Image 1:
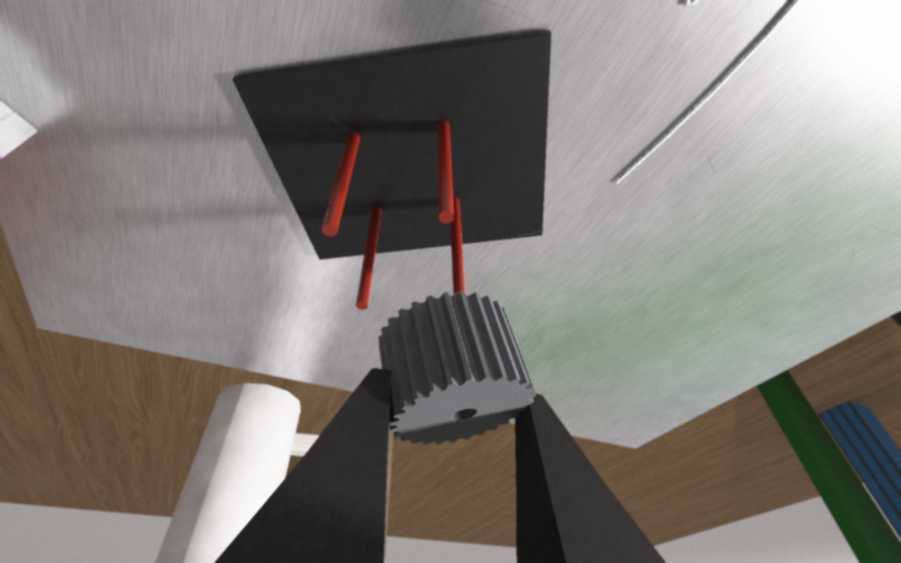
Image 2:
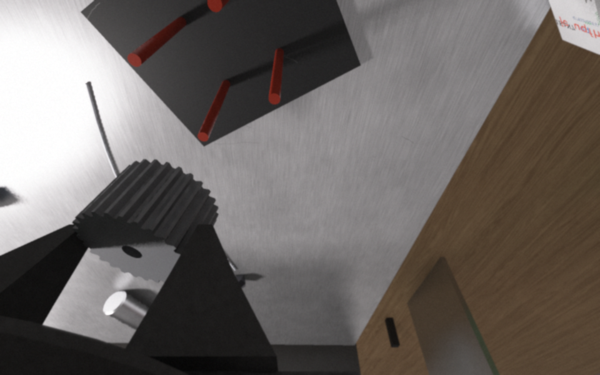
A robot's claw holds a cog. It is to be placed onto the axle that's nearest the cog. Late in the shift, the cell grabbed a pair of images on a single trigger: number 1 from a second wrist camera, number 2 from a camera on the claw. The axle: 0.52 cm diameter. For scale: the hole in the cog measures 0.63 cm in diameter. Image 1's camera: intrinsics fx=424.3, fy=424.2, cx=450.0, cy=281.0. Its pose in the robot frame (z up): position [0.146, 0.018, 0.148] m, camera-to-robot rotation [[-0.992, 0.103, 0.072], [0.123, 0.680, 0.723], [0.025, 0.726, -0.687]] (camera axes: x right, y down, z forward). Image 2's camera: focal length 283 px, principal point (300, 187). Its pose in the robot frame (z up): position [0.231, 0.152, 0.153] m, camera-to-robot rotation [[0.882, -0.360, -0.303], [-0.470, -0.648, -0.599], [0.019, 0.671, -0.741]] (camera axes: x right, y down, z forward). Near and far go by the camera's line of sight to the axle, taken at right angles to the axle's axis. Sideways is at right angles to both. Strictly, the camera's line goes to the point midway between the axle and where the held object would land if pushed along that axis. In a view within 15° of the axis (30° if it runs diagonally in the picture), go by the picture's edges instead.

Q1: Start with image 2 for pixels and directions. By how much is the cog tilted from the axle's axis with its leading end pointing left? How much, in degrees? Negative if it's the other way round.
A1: -10

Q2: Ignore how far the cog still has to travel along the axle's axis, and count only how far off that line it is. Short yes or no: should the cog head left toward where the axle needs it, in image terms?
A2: No

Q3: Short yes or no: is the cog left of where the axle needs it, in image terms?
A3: Yes

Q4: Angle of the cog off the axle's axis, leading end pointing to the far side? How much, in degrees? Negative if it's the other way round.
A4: -7

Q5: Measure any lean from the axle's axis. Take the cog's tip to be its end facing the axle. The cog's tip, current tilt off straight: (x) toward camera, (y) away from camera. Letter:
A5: x

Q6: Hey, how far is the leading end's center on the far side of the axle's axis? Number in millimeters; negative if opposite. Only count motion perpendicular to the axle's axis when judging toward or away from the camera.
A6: -3

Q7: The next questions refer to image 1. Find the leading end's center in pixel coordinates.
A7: (443, 332)

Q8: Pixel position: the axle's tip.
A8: (446, 217)

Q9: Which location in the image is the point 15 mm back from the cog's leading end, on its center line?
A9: (456, 382)

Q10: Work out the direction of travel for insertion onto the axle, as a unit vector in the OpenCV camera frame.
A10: [-0.03, -0.73, 0.69]

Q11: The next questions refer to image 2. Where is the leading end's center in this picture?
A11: (171, 198)

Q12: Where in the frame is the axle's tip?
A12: (203, 136)

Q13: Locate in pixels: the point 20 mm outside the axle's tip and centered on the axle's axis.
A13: (192, 161)

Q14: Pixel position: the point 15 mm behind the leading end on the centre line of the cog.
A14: (147, 230)

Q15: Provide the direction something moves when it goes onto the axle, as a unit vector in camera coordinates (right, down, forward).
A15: [-0.02, -0.67, 0.74]

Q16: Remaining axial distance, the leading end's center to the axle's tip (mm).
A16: 46 mm

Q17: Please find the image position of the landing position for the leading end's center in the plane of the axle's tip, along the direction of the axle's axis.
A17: (202, 131)

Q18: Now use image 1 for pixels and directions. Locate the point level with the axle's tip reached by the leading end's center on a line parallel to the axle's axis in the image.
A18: (441, 223)

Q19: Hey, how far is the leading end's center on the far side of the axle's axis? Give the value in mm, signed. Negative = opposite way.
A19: +3

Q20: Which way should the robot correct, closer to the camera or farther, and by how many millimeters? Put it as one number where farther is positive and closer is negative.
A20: -3 mm
